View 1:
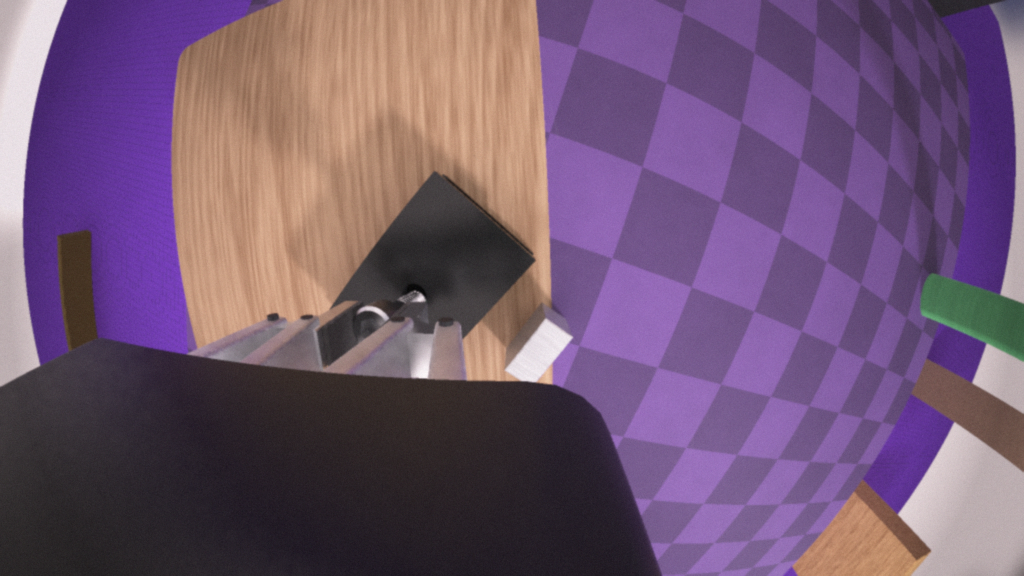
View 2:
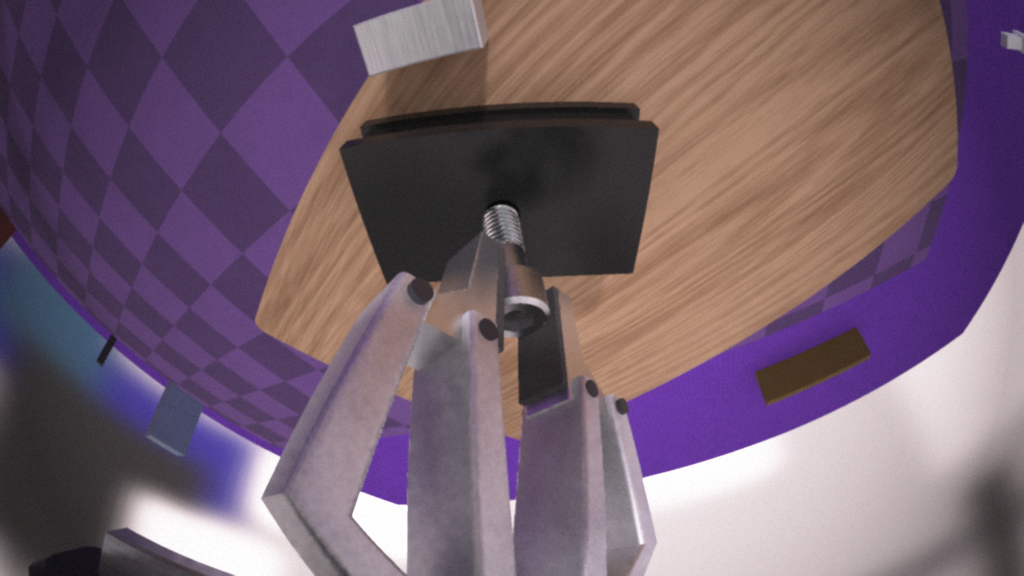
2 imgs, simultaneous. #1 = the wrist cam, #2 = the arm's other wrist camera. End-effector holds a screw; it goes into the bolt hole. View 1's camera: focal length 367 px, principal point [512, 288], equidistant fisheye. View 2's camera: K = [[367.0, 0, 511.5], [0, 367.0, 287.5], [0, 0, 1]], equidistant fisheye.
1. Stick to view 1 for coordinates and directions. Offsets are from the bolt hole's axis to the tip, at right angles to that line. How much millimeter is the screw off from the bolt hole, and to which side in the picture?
2.5 mm to the right
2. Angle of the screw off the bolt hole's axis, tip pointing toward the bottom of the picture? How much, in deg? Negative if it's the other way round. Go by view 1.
0
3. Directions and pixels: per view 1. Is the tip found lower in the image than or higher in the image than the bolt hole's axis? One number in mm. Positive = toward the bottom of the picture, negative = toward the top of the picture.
1.8
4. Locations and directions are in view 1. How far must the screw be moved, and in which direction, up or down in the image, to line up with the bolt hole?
1.8 mm up
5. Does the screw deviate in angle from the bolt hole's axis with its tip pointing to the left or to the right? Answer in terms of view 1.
right
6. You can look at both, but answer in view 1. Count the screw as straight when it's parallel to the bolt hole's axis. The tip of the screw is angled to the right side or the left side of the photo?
It is angled to the right side.
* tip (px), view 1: [416, 303]
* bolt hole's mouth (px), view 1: [414, 296]
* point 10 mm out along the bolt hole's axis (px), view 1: [408, 301]
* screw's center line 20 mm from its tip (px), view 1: [396, 315]
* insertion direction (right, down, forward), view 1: [0.01, -0.23, 0.97]
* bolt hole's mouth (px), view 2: [502, 215]
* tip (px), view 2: [500, 217]
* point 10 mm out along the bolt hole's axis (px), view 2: [501, 232]
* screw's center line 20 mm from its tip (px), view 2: [506, 262]
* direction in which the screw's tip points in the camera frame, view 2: [-0.11, -0.78, 0.61]
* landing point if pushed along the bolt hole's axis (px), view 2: [500, 207]
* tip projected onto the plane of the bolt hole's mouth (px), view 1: [419, 299]
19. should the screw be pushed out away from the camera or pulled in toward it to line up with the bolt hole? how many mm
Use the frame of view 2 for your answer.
pushed out away from the camera, 3.1 mm
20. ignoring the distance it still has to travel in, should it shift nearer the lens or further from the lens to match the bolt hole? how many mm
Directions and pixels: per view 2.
further from the lens, 3.1 mm
